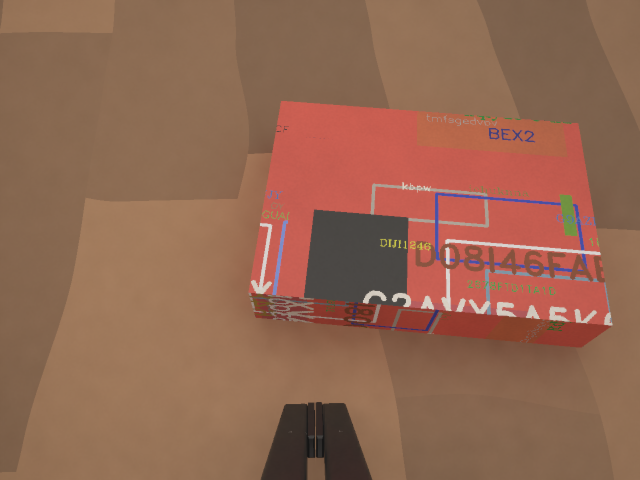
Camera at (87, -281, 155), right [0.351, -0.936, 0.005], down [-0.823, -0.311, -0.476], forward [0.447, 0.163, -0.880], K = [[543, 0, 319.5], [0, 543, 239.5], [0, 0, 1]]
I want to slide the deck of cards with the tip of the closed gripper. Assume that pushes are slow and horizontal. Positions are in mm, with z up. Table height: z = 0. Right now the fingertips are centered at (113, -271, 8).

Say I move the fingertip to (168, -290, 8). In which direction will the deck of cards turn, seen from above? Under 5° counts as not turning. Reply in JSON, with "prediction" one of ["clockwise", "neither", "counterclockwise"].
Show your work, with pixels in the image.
The push goes from (315, 411) to (437, 261).
In the image, it goes mostly up.
The center of mass is at (422, 217).
The push's line passes right of the center of mass.
Pushing up, right of the center of mass, turns it counterclockwise.
Answer: {"prediction": "counterclockwise"}

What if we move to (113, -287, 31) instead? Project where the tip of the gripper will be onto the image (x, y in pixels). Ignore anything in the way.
(384, 417)
